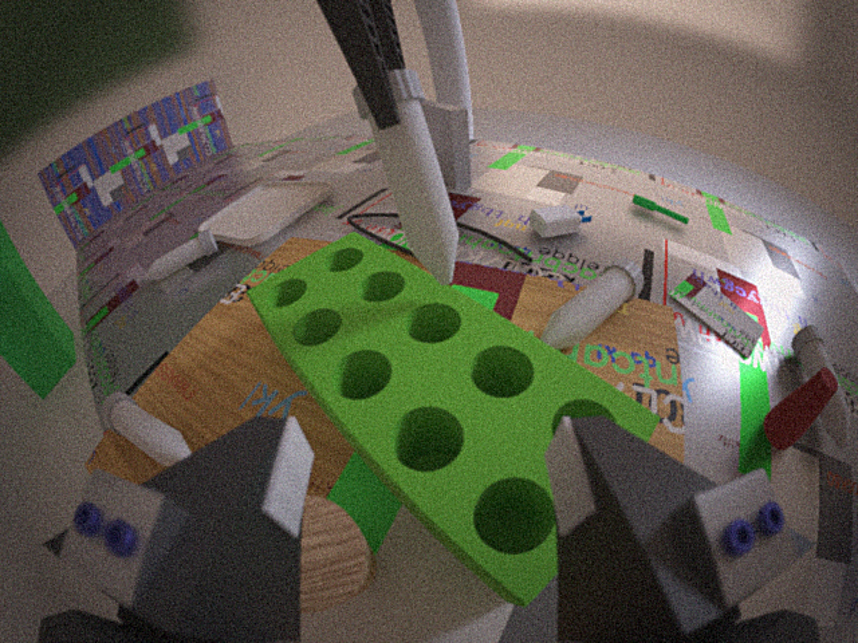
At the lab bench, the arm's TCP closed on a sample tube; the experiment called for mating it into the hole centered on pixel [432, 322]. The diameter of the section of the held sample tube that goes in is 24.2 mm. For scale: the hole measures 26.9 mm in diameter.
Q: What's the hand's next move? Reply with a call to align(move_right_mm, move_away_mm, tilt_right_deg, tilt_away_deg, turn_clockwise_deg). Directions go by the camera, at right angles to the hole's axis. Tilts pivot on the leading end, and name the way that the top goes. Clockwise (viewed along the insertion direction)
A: align(-8.1, -18.8, 10, -18, 0)
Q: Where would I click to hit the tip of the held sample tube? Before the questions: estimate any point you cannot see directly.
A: (446, 282)
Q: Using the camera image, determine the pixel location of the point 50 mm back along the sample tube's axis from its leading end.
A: (416, 184)
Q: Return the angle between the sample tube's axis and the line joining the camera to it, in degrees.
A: 70°
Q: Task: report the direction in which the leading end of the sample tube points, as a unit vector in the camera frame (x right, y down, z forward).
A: [0.28, 0.86, 0.43]
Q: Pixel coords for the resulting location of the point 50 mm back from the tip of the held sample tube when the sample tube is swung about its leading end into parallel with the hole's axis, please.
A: (437, 188)
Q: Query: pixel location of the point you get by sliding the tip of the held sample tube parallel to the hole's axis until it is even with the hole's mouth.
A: (446, 294)
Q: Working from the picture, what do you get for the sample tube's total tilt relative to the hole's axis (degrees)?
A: 21°
